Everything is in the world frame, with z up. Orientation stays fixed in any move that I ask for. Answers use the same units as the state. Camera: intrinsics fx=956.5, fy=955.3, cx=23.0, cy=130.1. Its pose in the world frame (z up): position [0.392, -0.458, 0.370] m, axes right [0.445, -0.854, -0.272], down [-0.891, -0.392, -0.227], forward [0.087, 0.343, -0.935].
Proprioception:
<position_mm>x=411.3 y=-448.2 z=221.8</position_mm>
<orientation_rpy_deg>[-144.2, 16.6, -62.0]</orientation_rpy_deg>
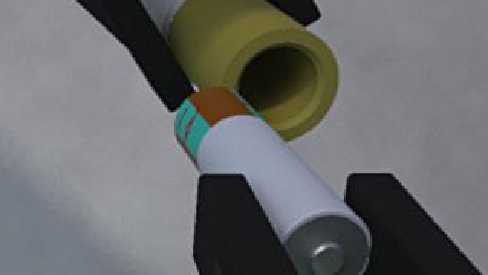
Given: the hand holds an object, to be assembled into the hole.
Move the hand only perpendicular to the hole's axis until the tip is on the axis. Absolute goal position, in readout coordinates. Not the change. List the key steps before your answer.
Now at x=411.3 y=-448.2 z=221.8
Move by x=11.2 y=-8.6 z=-1.3
x: 411.3 + 11.2 = 422.5
y: -448.2 - 8.6 = -456.8
z: 221.8 - 1.3 = 220.5
Answer: x=422.5 y=-456.8 z=220.5
